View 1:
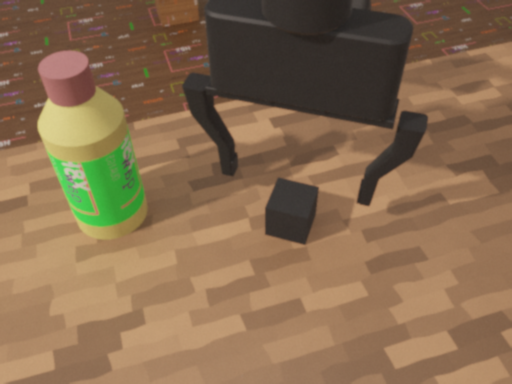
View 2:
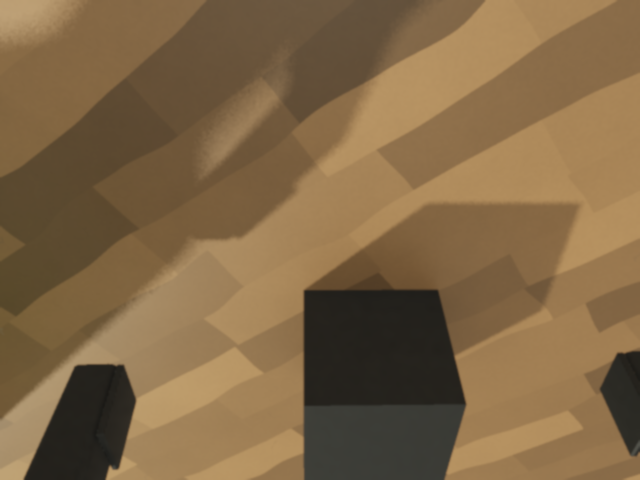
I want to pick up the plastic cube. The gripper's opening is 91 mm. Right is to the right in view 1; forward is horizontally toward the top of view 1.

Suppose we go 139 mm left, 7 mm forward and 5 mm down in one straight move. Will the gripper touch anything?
Yes.
